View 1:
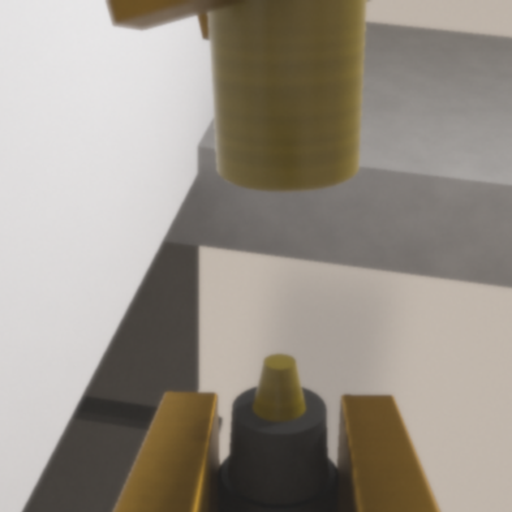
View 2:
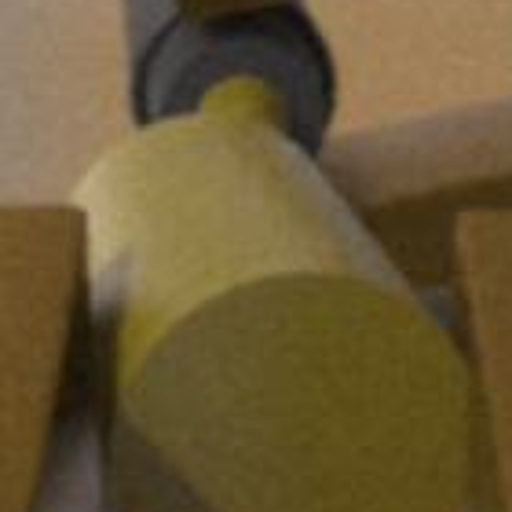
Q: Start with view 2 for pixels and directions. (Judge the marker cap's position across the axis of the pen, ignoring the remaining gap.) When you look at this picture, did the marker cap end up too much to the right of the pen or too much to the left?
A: left

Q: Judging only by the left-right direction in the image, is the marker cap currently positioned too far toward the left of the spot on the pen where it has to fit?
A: Yes

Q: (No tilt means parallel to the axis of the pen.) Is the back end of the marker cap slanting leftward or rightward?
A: It slants rightward.

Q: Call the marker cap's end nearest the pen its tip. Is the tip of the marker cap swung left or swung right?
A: It's swung left.

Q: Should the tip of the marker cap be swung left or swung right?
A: It should be swung right.
